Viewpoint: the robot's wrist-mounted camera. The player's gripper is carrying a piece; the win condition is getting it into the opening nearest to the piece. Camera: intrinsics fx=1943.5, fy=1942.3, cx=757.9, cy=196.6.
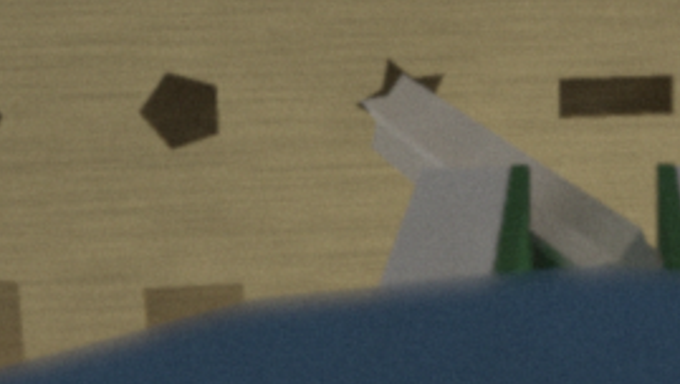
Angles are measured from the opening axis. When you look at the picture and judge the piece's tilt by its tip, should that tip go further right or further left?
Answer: The tip should go further right.

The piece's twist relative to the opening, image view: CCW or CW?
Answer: CW

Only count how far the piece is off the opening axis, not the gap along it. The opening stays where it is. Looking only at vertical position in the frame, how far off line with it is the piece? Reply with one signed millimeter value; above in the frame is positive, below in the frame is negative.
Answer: +1.3 mm

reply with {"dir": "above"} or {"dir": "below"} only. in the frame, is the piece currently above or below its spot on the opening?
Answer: {"dir": "above"}

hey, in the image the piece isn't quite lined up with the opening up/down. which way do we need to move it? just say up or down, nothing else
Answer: down

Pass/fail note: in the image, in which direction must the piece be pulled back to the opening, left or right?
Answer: Right

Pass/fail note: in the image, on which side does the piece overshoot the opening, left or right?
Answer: Left

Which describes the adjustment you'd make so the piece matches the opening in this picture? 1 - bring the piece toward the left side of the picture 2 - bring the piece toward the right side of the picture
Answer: 2
